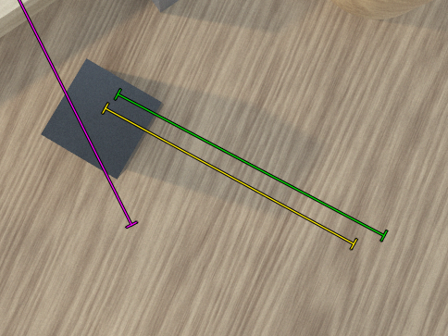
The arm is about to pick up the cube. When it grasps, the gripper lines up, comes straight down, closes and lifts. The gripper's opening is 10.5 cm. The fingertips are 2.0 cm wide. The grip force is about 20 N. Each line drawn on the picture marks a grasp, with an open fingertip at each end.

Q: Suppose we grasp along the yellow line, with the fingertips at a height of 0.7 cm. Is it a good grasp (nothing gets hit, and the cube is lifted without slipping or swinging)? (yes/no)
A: no
